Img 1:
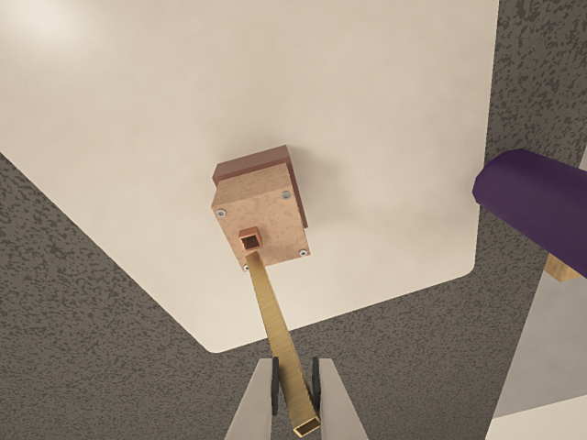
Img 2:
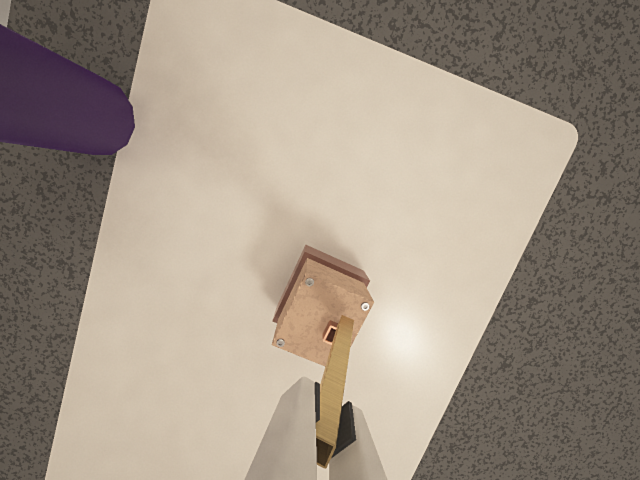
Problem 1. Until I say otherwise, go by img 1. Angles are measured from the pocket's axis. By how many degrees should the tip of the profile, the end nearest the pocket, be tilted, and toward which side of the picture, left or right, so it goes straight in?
12° to the right
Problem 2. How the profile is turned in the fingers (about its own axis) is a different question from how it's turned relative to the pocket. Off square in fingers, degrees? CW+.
-19°
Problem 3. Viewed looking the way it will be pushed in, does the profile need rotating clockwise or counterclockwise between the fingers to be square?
clockwise
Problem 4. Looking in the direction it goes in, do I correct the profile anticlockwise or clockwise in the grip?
clockwise
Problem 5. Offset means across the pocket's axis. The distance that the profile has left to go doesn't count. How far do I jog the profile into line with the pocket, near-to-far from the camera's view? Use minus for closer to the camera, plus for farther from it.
-13.3 mm
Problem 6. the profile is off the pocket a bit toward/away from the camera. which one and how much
away, 13.3 mm
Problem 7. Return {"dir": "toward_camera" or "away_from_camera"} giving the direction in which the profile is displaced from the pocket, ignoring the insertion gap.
{"dir": "away_from_camera"}
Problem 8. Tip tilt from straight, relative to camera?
5° away from the camera.
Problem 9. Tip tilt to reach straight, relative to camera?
5° toward the camera.
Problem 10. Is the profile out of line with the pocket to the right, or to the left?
right
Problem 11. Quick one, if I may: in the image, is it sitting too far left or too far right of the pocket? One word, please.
right
